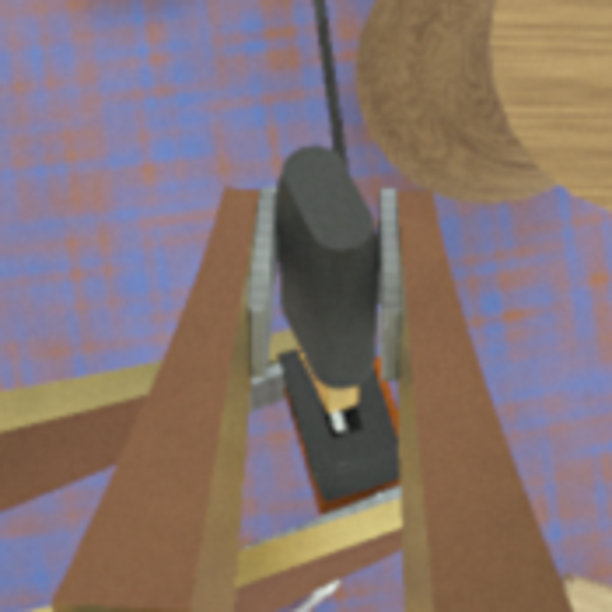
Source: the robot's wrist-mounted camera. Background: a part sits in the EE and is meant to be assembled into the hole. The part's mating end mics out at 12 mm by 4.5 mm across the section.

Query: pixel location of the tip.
(327, 374)
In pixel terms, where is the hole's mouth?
(337, 398)
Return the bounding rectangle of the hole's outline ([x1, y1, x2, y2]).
[311, 359, 363, 439]
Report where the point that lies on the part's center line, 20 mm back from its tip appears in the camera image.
(327, 303)
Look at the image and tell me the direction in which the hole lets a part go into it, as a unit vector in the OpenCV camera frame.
[0.13, 0.66, 0.74]
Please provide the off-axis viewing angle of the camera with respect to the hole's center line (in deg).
25°
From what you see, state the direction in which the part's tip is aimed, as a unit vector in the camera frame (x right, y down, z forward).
[-0.02, 0.70, 0.71]
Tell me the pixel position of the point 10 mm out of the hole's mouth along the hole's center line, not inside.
(326, 371)
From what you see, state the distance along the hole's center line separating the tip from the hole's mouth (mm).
14.4 mm
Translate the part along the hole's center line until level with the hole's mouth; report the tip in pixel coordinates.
(342, 413)
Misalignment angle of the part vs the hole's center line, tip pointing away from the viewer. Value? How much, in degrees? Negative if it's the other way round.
0
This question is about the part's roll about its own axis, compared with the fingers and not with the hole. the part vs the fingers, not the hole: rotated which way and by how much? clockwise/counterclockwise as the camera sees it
counterclockwise, 24°
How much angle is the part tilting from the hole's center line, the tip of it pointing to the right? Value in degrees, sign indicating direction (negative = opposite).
-9
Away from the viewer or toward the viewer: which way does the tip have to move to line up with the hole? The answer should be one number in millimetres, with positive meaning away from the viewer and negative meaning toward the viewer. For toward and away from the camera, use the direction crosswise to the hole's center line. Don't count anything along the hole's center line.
2.7
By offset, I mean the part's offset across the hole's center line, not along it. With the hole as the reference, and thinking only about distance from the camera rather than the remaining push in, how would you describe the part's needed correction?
Further from the camera
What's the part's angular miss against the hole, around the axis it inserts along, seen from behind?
8 degrees counterclockwise
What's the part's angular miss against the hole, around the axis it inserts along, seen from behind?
8 degrees counterclockwise
